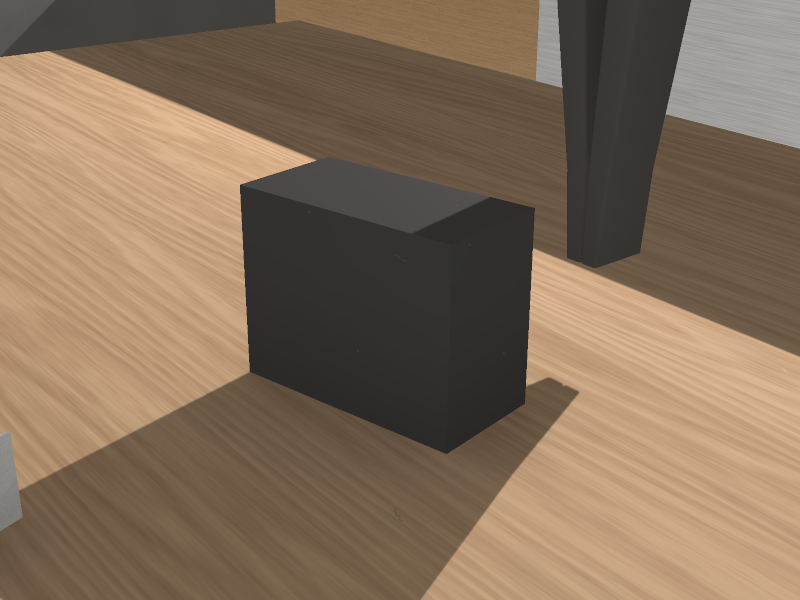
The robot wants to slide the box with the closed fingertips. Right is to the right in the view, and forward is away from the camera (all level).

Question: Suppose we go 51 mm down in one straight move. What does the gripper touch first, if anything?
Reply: The table
